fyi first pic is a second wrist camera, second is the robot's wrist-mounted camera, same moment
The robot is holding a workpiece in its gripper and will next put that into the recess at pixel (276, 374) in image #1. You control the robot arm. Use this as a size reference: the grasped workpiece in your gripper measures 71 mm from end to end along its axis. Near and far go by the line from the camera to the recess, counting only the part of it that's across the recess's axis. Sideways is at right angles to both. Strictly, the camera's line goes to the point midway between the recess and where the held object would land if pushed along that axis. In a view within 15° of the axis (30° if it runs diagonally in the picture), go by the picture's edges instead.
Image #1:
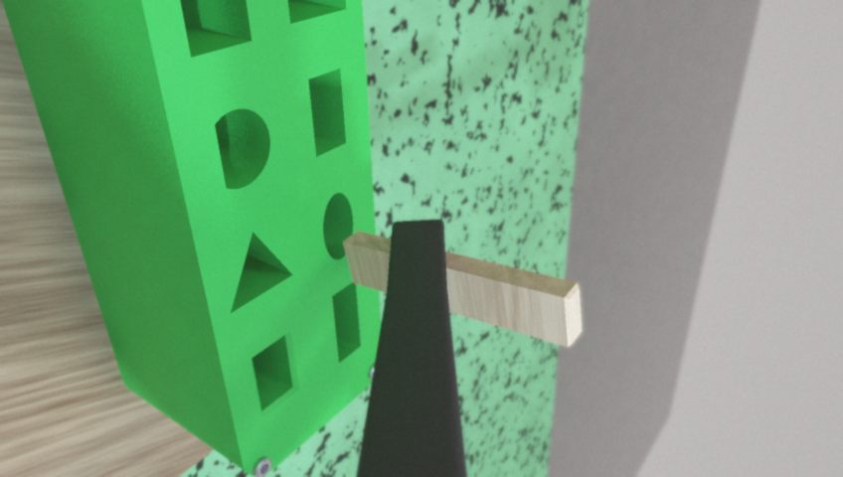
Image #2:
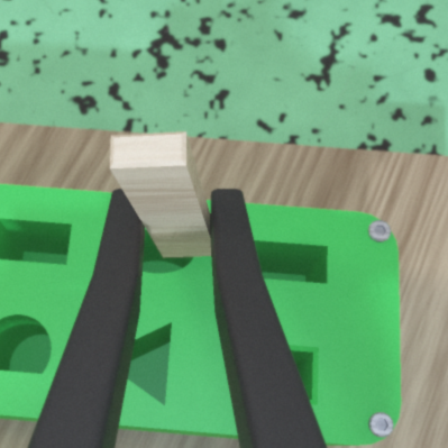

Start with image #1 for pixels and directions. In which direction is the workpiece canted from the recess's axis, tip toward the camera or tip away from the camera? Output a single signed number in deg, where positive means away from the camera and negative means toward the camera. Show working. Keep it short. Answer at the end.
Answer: Tip at (353, 256)
50 mm back along its center line: (499, 295)
If it were straight, that would be at (500, 315)
The difference has a component of 8.1 px toward the camera
At about 1.66 px/mm, that's 8.1 / 1.66 = 4.9 mm
Its rear end leans asin(4.9 / 50) = 6° that way, so its tip points away from the camera
So: 6
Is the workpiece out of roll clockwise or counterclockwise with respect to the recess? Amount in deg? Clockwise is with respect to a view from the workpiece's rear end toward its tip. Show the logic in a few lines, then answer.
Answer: Across its tip, its midline runs from (348, 238) to (358, 274)
Matched to the recess, that would run from (350, 237) to (357, 275)
So it's rolled about 5° counterclockwise
So: counterclockwise, 5°
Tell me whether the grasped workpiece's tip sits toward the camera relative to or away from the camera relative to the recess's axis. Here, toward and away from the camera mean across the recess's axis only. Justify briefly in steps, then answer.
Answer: Tip at (353, 256), recess at (276, 374)
Gap along the axis ≈ 3.7 mm
Pushed straight in, it lands at (344, 252)
Its miss has a component of 5.7 px away from the camera
Scale that way ≈ 2.11 px/mm
Offset = 5.7 / 2.11 = 2.7 mm
So: away
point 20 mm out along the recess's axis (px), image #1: (327, 404)
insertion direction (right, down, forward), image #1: [-0.80, -0.29, 0.52]
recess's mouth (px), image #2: (275, 372)
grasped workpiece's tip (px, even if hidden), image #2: (189, 245)
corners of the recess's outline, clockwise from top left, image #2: (239, 345), (313, 351), (312, 399), (236, 393)
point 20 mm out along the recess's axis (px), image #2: (285, 364)
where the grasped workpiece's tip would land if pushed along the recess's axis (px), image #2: (189, 248)
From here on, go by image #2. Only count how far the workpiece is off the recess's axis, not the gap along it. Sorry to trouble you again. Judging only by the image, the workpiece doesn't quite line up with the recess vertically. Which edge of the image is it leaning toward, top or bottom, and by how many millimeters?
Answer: Top, 33.2 mm
